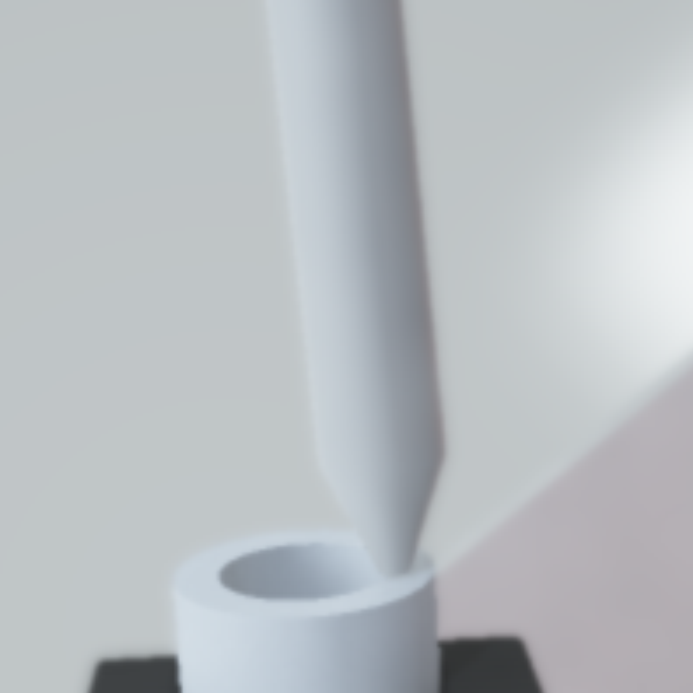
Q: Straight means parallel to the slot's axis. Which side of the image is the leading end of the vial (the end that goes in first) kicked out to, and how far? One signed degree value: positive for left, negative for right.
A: -3°

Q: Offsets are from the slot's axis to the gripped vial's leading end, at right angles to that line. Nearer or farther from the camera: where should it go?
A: farther

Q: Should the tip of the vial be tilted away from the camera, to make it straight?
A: Yes

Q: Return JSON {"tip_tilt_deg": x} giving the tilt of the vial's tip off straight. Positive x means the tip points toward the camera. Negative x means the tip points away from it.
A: {"tip_tilt_deg": 6}

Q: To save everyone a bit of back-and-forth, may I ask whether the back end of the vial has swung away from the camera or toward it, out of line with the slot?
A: Away

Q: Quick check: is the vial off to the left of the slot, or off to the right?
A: It's off to the right.
